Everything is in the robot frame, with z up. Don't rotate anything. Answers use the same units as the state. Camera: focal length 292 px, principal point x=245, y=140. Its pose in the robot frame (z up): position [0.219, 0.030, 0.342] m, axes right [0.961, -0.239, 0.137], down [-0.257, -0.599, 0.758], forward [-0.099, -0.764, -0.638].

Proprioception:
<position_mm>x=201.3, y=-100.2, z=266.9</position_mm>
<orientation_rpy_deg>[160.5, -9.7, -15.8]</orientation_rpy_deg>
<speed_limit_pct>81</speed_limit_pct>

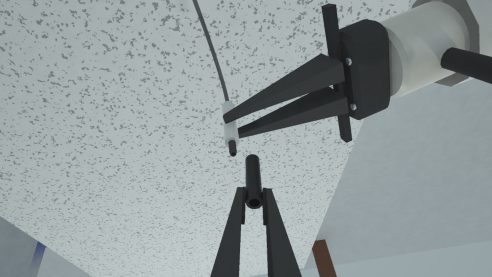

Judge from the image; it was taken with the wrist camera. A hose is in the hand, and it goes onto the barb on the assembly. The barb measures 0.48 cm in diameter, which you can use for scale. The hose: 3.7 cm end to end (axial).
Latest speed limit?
81%
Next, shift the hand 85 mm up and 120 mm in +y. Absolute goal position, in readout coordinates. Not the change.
x=201.3, y=19.8, z=351.9
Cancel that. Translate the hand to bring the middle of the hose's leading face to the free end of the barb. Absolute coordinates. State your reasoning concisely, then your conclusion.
Now at x=201.3, y=-100.2, z=266.9
Move by x=-9.9, y=5.3, z=-3.6
x: 201.3 - 9.9 = 191.4
y: -100.2 + 5.3 = -94.9
z: 266.9 - 3.6 = 263.3
=> x=191.4, y=-94.9, z=263.3
